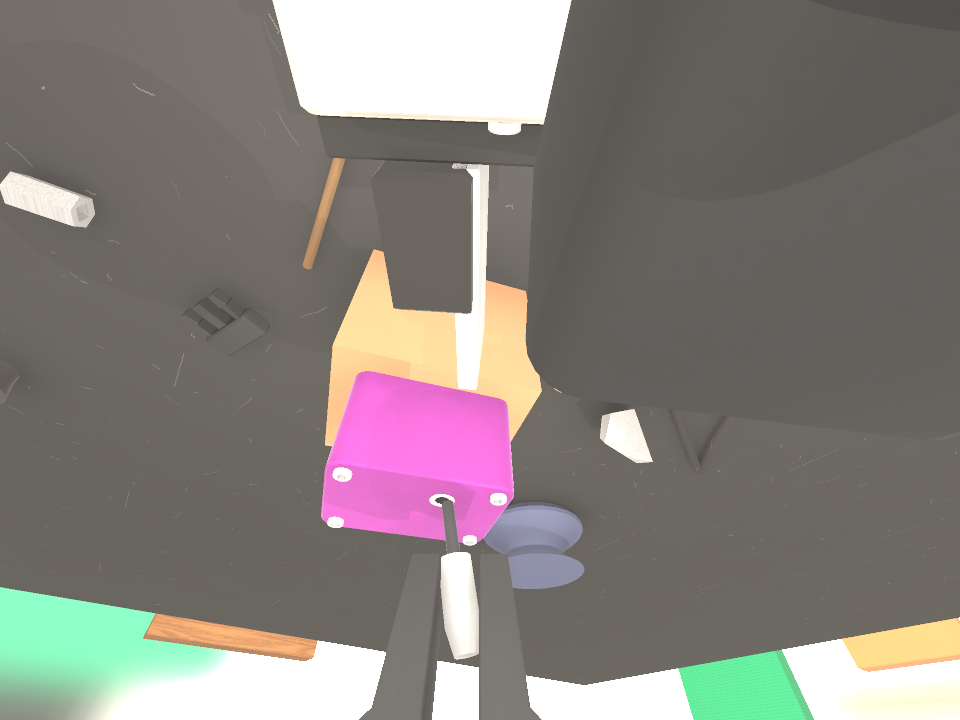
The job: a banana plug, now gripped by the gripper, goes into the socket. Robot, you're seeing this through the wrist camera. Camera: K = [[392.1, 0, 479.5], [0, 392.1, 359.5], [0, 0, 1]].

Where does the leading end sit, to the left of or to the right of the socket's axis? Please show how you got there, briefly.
Leading end at (447, 501), socket at (442, 500)
Gap along the axis ≈ 0.4 mm
Pushed straight in, it lands at (447, 500)
Its miss has a component of 5.2 px right
Scale that way ≈ 3.0 px/mm
Offset = 5.2 / 3.0 = 1.7 mm
=> Right

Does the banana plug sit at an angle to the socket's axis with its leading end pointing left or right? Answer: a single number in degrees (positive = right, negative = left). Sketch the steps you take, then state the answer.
Leading end at (447, 501)
30 mm back along its center line: (460, 603)
If it were straight, that would be at (440, 603)
The difference has a component of 19.5 px right
At about 3.59 px/mm, that's 19.5 / 3.59 = 5.4 mm
Its rear end leans asin(5.4 / 30) = 10° that way, so its leading end points left
=> -10

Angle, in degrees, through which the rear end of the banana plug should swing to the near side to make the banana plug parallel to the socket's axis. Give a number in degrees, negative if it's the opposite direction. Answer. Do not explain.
2

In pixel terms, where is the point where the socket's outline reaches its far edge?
(441, 503)

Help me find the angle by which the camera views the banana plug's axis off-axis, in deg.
65

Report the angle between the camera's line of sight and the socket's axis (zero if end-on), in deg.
62

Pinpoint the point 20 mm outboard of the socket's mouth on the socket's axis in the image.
(437, 563)

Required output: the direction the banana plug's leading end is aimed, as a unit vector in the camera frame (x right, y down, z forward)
[-0.18, -0.70, 0.69]

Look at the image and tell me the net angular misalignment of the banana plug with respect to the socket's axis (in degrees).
11
